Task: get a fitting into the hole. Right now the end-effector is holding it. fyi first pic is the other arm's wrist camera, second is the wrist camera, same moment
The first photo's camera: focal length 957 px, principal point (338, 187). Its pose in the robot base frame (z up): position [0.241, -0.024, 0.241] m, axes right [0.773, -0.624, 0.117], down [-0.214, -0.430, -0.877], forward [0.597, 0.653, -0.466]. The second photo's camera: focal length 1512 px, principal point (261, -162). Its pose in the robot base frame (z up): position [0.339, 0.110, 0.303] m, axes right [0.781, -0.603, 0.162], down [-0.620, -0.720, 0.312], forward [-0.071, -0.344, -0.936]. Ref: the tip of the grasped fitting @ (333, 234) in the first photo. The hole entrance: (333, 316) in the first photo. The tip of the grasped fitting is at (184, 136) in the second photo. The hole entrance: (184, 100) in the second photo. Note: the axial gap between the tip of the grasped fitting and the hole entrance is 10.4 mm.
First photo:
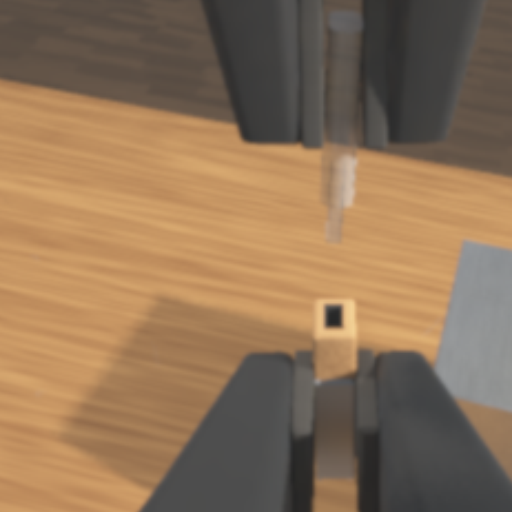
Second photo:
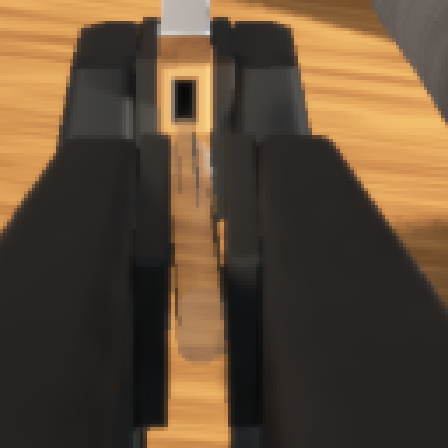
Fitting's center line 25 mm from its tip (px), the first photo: (345, 35)
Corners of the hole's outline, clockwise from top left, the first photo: (325, 305), (341, 304), (342, 327), (325, 327)
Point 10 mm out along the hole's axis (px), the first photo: (333, 246)
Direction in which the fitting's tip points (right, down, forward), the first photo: [-0.05, 0.87, 0.50]
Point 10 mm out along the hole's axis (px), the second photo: (183, 154)
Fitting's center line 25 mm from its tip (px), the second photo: (201, 312)
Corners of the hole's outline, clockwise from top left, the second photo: (174, 79), (194, 79), (194, 121), (174, 121)
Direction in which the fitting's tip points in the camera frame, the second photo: [-0.10, -0.34, 0.93]
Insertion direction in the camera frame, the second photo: [-0.04, -0.32, 0.95]
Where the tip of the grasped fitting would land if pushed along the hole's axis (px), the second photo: (185, 82)
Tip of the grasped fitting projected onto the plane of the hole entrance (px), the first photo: (334, 306)
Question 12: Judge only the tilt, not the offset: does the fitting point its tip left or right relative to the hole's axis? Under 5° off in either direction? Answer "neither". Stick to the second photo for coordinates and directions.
neither
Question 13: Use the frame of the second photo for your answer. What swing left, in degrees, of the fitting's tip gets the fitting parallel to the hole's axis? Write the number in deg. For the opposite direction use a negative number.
-3.3
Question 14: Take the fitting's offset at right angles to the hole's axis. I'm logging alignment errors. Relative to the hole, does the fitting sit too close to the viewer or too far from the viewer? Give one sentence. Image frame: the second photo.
It sits too close to the viewer.
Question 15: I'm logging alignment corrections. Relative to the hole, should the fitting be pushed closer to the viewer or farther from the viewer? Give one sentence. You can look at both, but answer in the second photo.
It should be pushed farther from the viewer.
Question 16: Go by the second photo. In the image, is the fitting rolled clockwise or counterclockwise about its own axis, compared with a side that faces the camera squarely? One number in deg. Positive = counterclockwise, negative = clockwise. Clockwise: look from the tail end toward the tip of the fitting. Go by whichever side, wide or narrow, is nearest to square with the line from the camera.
-4.6
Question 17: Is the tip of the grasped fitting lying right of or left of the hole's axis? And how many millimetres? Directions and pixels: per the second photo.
0.0 mm
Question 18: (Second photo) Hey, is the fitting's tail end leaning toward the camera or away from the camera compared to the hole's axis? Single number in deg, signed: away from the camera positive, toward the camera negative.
1.2
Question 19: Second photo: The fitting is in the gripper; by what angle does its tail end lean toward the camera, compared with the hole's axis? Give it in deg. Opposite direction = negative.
-1.2
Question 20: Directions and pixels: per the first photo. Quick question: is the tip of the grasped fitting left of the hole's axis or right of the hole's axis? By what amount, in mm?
Right, 0.1 mm
